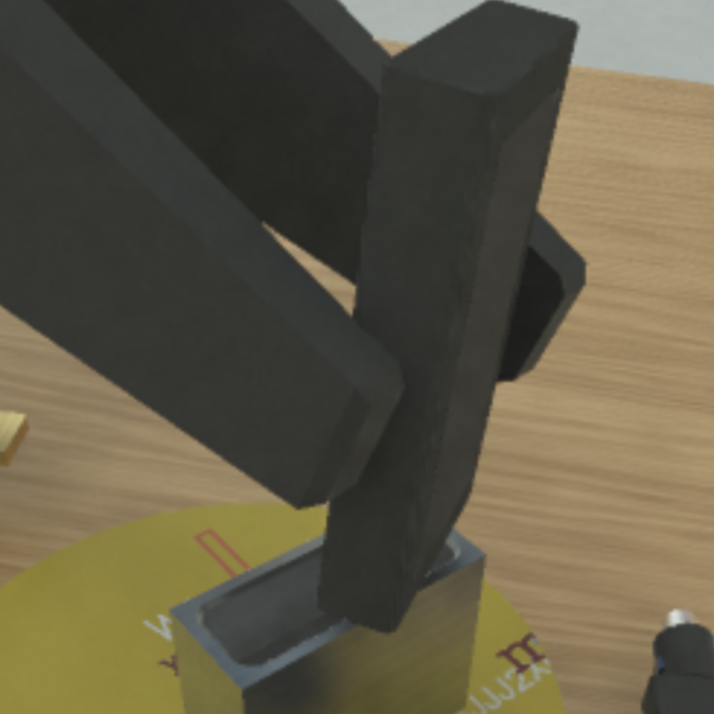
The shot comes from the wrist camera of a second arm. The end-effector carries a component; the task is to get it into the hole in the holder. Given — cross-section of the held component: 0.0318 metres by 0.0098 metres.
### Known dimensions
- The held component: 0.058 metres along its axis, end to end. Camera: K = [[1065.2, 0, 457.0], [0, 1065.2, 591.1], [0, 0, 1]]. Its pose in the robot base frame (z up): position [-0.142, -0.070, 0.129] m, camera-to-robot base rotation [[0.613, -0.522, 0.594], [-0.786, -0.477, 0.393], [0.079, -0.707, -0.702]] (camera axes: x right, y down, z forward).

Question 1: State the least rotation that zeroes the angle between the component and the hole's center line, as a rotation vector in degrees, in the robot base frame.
[-2, -7, 0]
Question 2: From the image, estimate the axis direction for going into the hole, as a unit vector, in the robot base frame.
[0.00, 0.00, -1.00]
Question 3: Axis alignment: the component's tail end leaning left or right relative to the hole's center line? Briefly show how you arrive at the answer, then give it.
Lower end at (399, 546)
50 mm back along its center line: (475, 133)
If it were straight, that would be at (421, 139)
The difference has a component of 56.0 px right
At about 10.84 px/mm, that's 56.0 / 10.84 = 5.2 mm
Its tail end leans asin(5.2 / 50) = 6° that way, so its lower end points left
=> Right
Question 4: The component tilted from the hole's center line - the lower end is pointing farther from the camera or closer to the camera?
Closer
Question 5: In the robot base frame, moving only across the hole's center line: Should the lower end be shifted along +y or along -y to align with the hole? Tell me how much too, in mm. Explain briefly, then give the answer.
Move right ≈ -8.1 mm, along [0.65, -0.76, 0.00]
Move farther from the camera ≈ -0.4 mm, along [0.76, 0.65, 0.00]
y: -8.1 × -0.76 + -0.4 × 0.65 = 5.9 mm
=> +y, 5.9 mm
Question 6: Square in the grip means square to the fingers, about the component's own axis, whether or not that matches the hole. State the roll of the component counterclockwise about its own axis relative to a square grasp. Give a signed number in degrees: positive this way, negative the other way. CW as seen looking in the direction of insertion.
15
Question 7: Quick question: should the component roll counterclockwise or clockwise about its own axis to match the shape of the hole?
Clockwise
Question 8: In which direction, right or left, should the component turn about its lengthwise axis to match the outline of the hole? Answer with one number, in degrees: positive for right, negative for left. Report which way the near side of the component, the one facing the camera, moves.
-31
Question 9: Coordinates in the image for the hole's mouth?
(334, 580)
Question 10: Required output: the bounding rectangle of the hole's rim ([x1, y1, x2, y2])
[195, 506, 461, 668]
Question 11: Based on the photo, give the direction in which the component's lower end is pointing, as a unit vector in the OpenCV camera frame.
[-0.18, 0.74, 0.64]
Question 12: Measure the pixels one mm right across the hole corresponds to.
7.9
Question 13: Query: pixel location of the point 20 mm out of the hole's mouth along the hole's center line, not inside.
(333, 454)
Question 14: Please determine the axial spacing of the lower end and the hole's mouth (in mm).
5.9 mm
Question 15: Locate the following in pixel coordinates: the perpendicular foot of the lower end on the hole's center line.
(333, 546)
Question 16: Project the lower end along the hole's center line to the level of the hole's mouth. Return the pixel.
(397, 580)
